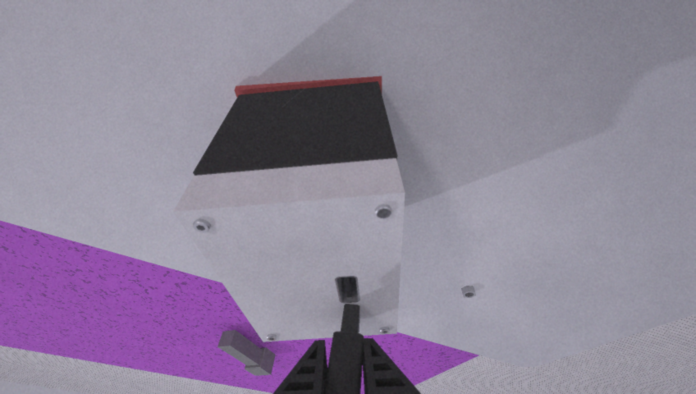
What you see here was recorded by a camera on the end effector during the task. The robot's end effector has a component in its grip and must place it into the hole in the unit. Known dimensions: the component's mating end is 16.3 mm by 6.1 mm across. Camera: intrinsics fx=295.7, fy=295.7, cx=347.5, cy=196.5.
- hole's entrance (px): (348, 290)
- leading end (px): (352, 316)
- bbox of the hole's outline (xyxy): [336, 276, 358, 302]
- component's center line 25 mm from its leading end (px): (344, 386)
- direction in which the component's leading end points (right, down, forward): [0.11, -0.56, 0.82]
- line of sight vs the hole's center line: 60°
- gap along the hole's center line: 2 mm
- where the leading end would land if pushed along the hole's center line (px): (351, 312)
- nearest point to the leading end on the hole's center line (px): (348, 294)
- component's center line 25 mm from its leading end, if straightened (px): (354, 390)

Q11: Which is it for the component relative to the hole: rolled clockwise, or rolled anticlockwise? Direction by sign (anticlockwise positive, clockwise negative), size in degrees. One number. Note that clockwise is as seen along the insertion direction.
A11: -4

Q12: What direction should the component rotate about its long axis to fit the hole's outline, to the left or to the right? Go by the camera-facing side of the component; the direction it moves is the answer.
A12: left

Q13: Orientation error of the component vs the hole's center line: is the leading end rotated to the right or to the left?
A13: right

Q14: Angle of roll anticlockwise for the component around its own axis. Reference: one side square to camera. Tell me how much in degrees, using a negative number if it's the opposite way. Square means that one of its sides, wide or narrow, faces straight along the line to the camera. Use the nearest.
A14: 4

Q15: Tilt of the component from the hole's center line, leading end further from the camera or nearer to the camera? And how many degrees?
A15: further, 9°

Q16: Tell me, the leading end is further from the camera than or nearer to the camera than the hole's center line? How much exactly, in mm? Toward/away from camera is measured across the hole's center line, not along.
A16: further, 17 mm

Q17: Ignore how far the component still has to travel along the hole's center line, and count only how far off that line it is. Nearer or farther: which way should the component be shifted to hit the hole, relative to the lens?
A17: Nearer
